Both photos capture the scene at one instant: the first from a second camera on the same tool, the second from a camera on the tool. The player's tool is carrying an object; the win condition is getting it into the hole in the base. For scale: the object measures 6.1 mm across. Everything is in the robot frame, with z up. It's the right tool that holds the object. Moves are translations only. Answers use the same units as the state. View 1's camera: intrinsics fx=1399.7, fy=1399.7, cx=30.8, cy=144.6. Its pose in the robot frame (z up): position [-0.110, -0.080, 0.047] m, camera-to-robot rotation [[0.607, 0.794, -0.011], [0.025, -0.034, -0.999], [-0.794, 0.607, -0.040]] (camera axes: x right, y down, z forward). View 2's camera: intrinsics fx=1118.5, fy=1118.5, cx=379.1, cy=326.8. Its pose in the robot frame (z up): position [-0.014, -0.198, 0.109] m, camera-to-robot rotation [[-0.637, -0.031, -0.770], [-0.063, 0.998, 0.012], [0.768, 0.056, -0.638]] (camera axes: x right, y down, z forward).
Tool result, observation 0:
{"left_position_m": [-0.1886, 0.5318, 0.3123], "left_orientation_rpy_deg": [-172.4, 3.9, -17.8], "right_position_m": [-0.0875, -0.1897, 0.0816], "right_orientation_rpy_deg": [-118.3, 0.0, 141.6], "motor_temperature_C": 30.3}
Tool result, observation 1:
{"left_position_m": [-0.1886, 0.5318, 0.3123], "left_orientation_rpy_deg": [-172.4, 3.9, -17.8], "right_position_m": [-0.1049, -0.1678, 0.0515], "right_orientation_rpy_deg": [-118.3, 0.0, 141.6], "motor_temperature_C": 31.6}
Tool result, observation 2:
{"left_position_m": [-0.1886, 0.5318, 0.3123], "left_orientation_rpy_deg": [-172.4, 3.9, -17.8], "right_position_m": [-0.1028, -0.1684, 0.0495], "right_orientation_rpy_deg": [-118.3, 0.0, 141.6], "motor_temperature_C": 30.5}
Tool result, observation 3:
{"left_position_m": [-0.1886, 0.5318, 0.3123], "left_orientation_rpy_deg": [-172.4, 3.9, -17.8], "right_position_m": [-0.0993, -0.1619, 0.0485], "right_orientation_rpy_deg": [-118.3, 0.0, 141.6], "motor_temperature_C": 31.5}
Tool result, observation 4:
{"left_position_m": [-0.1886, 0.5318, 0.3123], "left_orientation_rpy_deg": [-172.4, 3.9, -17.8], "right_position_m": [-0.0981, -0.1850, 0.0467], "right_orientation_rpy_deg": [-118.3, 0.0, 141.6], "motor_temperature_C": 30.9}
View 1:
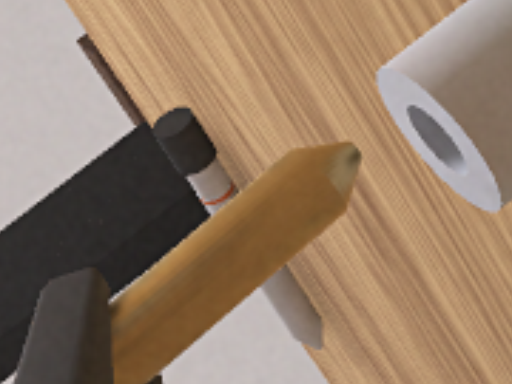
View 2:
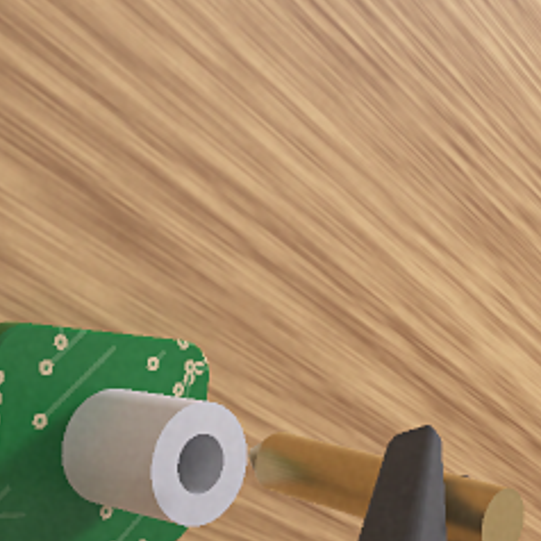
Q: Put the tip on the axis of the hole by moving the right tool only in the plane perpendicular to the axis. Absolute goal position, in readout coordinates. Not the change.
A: [-0.0952, -0.1836, 0.0467]
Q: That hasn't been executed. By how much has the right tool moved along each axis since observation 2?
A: [0.0047, -0.0166, -0.0028]
